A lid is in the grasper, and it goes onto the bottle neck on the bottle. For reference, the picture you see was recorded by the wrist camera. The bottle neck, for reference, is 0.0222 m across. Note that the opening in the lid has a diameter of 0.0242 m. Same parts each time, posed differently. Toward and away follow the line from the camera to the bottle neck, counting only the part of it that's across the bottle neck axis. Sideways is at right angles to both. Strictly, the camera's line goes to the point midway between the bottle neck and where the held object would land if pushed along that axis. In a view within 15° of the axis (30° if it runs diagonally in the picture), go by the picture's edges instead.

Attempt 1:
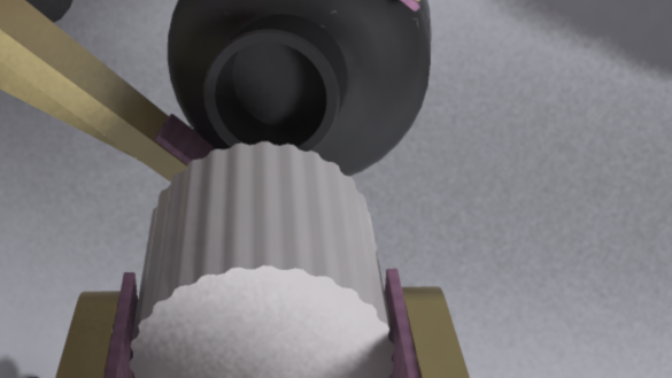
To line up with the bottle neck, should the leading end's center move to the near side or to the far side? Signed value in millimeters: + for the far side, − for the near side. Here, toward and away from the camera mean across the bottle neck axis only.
-7
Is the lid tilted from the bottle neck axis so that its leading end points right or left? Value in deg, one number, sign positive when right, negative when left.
-17
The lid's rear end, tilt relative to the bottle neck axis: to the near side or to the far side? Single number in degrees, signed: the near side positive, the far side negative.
-9

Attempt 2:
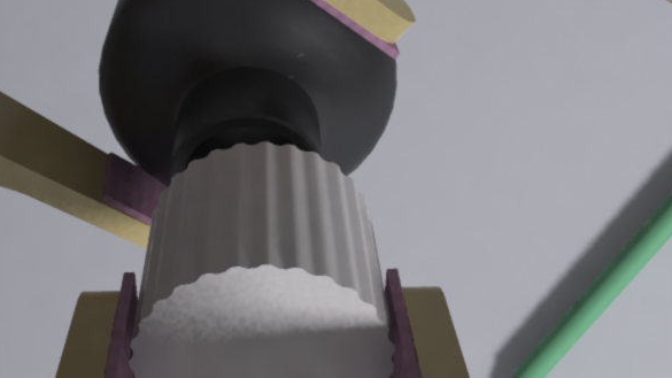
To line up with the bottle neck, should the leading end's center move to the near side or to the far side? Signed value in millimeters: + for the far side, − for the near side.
0
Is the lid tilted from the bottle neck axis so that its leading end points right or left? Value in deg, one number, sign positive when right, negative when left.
0
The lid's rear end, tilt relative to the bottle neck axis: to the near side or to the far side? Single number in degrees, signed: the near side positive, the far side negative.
0

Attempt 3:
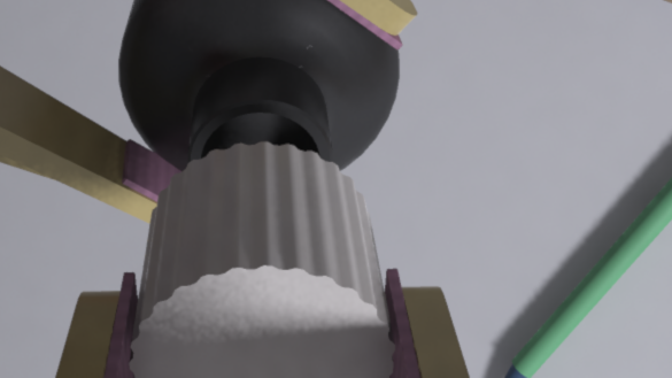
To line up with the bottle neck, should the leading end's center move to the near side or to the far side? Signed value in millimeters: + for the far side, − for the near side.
3
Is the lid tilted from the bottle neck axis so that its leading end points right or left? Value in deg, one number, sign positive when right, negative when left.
0
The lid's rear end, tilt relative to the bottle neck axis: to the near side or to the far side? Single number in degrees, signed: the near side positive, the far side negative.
0
